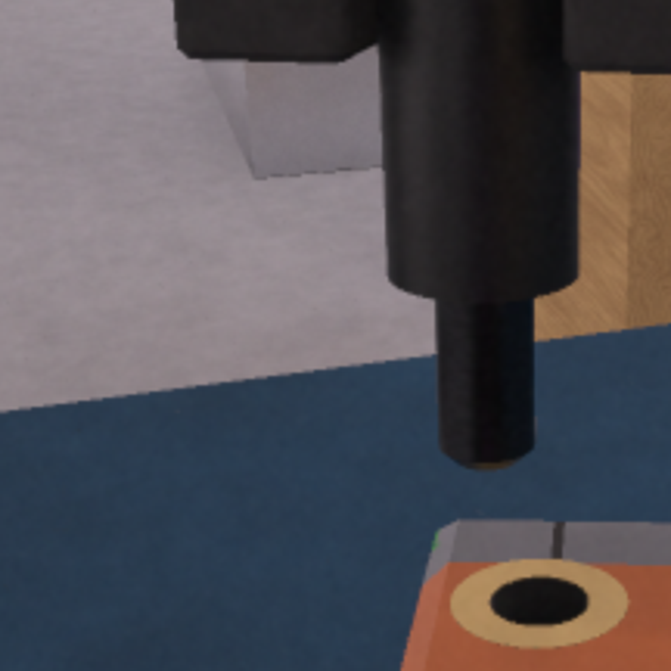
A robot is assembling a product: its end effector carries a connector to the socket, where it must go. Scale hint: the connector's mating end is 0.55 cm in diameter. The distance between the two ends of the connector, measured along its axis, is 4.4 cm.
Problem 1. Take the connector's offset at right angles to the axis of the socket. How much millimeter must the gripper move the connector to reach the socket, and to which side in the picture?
2.9 mm to the right
